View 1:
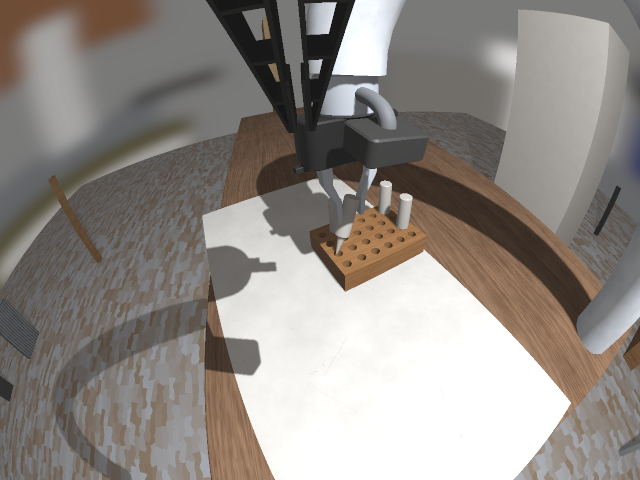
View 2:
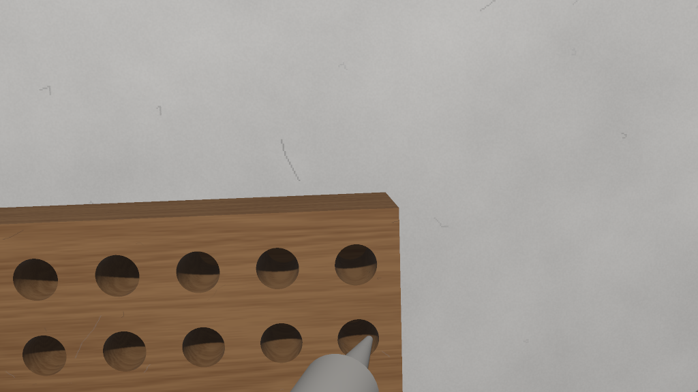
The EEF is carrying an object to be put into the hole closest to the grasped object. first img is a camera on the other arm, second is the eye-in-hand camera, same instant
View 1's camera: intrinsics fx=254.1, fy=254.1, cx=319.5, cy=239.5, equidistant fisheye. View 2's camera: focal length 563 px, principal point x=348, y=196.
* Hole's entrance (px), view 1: x=338, y=253
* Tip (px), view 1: x=336, y=253
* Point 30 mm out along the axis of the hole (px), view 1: x=337, y=236
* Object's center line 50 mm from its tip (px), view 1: x=346, y=220
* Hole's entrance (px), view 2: x=358, y=339
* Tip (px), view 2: x=369, y=339
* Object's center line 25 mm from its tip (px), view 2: x=345, y=381
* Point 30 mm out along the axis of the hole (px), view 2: x=367, y=388
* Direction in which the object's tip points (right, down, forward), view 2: [0.26, -0.17, 0.95]
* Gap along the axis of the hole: 2.2 mm
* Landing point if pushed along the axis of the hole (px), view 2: x=368, y=336
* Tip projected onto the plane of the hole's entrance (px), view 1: x=336, y=254
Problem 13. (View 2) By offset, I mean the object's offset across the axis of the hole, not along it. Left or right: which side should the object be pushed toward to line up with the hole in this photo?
left
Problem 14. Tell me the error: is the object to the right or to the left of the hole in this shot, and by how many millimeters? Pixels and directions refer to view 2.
To the right, 3.1 millimeters
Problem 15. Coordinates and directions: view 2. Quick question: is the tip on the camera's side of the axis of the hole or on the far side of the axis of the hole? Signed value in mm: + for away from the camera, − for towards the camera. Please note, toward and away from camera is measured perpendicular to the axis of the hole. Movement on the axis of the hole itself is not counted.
-0.2
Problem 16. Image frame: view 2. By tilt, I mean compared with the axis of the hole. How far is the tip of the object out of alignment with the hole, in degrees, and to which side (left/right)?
18 degrees, right
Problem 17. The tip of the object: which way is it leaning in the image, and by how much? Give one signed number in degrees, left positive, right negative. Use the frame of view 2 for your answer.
-18°
